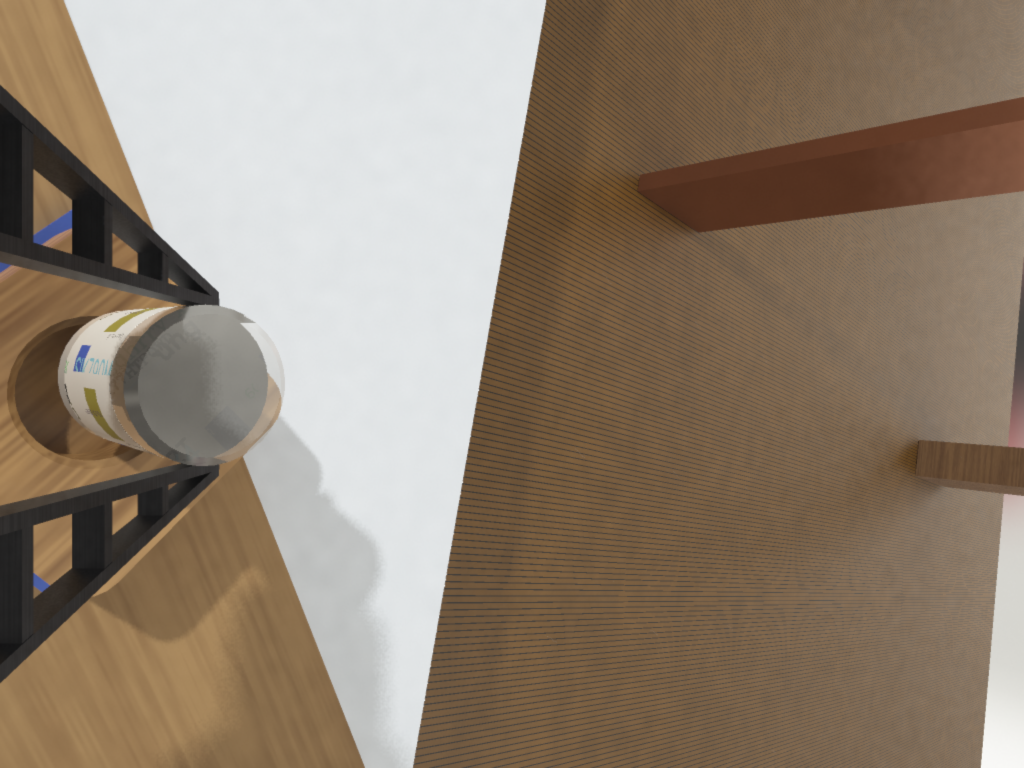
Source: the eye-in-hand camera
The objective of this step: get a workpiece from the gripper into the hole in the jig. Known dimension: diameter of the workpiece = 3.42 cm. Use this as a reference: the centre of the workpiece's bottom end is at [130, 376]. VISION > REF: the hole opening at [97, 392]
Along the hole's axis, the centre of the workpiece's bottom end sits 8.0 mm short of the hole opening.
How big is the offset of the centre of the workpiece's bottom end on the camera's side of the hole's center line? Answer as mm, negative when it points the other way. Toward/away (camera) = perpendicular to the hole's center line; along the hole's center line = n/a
-5.0
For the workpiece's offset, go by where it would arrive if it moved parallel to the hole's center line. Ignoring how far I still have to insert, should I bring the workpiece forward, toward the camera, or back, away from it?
I should bring it forward.
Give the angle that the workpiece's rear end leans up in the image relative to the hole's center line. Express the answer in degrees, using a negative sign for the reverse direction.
-0.9
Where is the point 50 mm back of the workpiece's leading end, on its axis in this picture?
[210, 385]
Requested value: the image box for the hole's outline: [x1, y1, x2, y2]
[16, 323, 168, 460]
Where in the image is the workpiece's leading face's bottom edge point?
[123, 433]
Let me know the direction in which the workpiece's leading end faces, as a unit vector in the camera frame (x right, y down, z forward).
[-0.70, -0.05, 0.71]
